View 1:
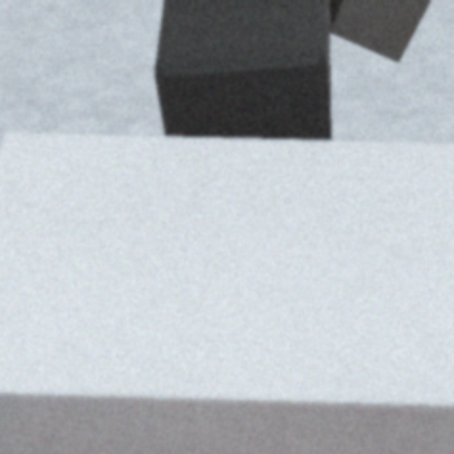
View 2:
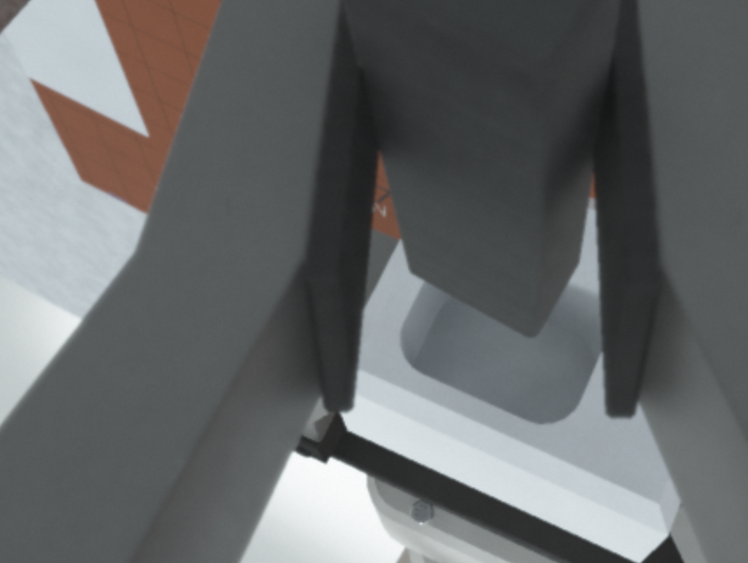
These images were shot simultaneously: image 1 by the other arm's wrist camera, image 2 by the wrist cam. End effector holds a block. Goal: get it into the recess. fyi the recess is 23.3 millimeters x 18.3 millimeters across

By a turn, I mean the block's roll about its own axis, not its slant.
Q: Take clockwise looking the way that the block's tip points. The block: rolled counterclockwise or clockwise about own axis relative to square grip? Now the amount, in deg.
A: clockwise, 29°
